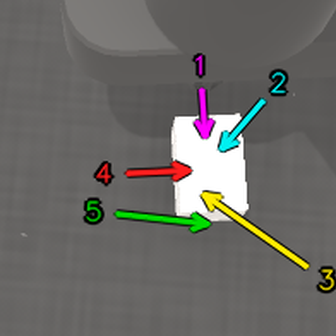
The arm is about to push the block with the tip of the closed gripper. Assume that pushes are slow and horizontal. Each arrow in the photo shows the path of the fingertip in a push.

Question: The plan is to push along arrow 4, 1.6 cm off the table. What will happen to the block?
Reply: It slides along with almost no turn.
